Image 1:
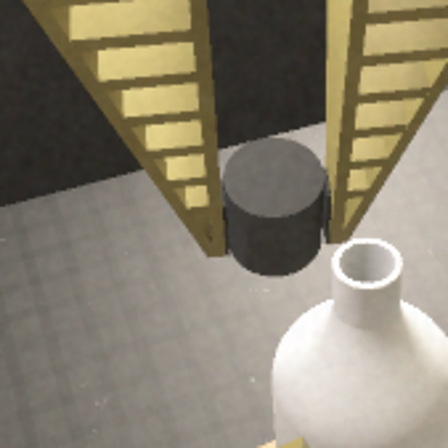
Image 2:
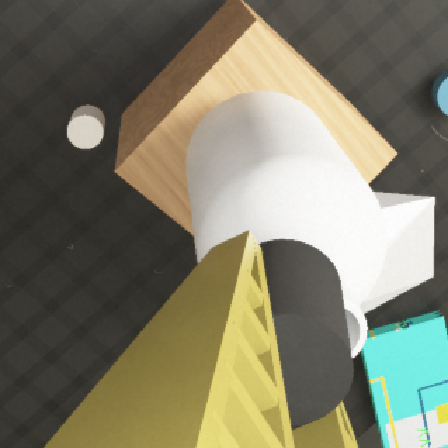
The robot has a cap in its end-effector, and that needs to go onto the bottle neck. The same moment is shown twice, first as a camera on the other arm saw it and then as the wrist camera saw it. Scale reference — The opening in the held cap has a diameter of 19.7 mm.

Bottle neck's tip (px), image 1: [367, 262]
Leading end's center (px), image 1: [274, 238]
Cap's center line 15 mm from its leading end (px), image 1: [274, 203]
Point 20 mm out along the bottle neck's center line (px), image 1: [368, 209]
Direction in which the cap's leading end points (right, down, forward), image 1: [-0.01, 0.58, 0.81]
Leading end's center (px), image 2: [283, 289]
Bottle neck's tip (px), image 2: [328, 334]
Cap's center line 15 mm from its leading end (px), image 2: [284, 333]
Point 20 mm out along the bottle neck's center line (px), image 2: [348, 384]
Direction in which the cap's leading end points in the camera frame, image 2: [0.00, -0.36, 0.93]
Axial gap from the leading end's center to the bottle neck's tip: 1.6 cm
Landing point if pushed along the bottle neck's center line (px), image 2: [272, 256]
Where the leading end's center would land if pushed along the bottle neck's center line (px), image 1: [277, 278]

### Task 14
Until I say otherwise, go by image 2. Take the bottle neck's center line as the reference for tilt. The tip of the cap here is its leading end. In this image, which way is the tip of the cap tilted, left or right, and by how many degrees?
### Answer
Right, 10 degrees

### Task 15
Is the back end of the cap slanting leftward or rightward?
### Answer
It slants leftward.

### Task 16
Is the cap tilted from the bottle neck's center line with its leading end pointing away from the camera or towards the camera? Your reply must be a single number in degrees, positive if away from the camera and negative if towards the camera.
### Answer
-2

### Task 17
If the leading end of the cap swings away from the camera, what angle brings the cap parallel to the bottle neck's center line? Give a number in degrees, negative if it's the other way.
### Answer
+2

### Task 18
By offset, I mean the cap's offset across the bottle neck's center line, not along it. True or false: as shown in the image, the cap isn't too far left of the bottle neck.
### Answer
False

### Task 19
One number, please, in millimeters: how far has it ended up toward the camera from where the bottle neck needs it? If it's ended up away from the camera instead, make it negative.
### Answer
+24 mm

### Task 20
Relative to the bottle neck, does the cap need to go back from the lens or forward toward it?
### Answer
Back from the lens, 24 mm.

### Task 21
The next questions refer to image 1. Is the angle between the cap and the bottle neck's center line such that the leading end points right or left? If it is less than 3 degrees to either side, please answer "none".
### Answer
none

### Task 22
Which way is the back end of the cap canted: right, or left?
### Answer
It's canted right.
